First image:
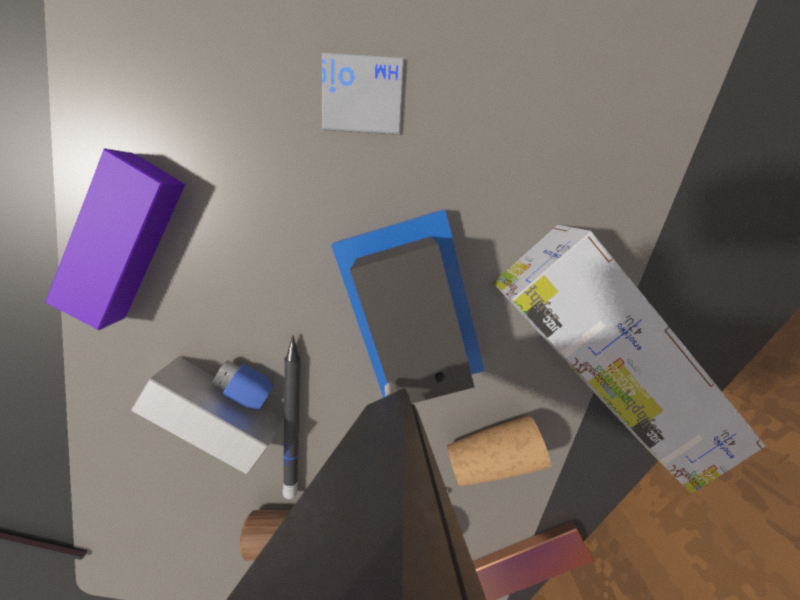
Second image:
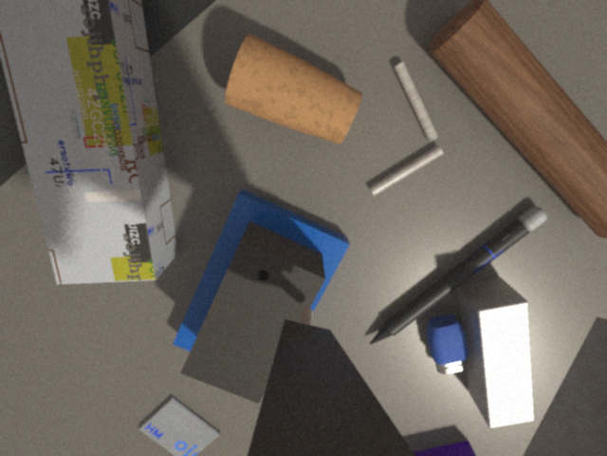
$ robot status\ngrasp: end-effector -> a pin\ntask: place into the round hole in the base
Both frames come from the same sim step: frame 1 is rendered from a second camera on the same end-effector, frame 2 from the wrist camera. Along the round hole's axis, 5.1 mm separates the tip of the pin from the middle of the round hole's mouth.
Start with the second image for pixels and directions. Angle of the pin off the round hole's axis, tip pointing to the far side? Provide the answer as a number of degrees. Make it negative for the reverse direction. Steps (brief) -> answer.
If it were straight, the pin would be seen about 29° from end-on
It's seen about 30° from end-on
Its back end leans 30 - 29 = 1° to the far side, so its tip points to the near side
Answer: -1

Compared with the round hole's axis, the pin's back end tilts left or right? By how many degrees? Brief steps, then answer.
Tip at [307, 312]
10 mm back along its center line: [305, 326]
If it were straight, that would be at [307, 326]
The difference has a component of 1.8 px left
At about 2.89 px/mm, that's 1.8 / 2.89 = 0.6 mm
Its back end leans asin(0.6 / 10) = 3° that way, so its tip points right
Answer: left, 3°

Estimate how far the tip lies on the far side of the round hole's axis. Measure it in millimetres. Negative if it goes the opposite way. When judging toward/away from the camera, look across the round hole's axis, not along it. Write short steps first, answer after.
The second image: tip at [307, 312], round hole at [262, 275]
The first image: tip at [390, 387], round hole at [439, 377]
Let g be the gap along the axis, d the offset away from the second image's camera, and s the offset to the right in the second image
s ≈ 17.7 mm
In the second image it looks 9.3 mm out along the axis: 0.41 g + 0.9 d - 0.13 s = 9.3
In the first image it looks -0.6 mm out along the axis: 0.48 g - 0.82 d + 0.31 s = -0.6
Solving: g = 5.3 mm, d = 10.5 mm
Answer: 10.5
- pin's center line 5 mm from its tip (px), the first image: [390, 393]
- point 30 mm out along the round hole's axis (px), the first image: [450, 419]
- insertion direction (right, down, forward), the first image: [0.00, -0.29, 0.96]
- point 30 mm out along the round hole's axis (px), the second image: [253, 316]
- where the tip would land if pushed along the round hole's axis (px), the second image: [307, 305]
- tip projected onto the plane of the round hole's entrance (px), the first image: [390, 381]

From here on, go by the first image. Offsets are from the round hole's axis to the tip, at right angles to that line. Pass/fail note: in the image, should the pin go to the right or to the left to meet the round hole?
To the right

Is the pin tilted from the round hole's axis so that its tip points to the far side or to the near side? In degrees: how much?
far side, 3°
